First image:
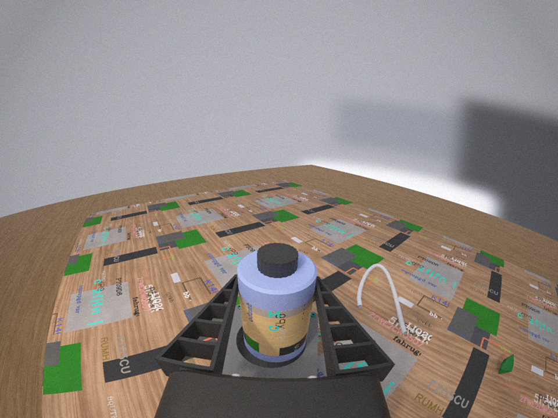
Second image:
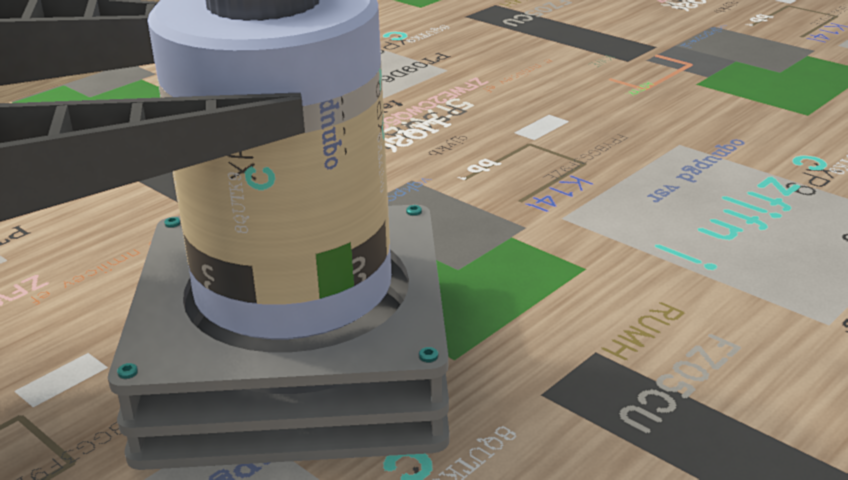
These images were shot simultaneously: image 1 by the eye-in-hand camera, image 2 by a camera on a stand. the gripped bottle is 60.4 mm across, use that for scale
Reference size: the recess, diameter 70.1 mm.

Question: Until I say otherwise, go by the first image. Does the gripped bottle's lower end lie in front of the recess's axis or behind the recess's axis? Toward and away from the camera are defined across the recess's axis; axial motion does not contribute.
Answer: In front
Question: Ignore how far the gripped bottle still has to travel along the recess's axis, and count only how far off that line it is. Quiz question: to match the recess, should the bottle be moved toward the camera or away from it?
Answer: Away from it
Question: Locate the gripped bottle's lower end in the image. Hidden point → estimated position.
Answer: (275, 338)
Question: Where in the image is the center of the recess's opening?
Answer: (271, 338)
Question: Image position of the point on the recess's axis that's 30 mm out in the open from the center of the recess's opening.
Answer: (271, 319)
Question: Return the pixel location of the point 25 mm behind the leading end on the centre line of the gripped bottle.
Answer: (275, 322)
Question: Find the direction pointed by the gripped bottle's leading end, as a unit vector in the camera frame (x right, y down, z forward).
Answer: [-0.03, 0.94, 0.34]
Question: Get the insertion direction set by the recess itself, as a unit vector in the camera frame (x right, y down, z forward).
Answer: [-0.02, 0.94, 0.34]
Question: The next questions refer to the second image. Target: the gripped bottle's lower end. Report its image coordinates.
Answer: (293, 284)
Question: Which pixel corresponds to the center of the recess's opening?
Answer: (296, 284)
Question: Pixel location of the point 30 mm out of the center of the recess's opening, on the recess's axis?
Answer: (288, 200)
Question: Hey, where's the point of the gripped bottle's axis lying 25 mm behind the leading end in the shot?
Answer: (286, 214)
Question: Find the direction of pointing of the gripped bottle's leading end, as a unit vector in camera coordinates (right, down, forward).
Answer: [0.02, 0.86, 0.52]
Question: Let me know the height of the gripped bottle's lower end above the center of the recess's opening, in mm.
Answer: 2.5
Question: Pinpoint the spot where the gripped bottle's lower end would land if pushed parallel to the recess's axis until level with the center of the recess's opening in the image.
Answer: (294, 291)
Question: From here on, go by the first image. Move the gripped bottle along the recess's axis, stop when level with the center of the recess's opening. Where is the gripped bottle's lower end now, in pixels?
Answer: (275, 339)
